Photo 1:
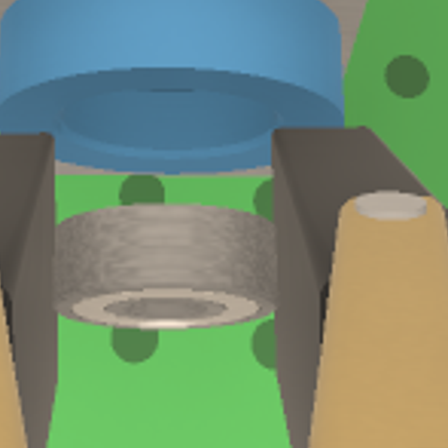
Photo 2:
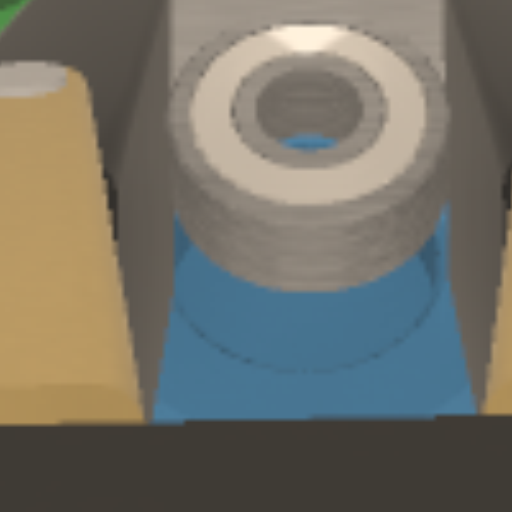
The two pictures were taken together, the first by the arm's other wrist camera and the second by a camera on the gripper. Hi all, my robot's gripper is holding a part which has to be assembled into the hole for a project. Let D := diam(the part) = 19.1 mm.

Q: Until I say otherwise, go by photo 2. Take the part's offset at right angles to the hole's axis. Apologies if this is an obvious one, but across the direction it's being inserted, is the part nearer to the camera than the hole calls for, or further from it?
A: nearer
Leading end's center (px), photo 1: (165, 231)
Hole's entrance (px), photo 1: (169, 126)
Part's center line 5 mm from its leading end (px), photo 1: (165, 291)
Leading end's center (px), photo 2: (309, 175)
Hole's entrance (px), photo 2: (303, 244)
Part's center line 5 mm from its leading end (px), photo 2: (309, 123)
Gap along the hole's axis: 0.010 m
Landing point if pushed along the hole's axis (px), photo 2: (306, 274)
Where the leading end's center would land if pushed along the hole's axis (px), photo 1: (166, 117)
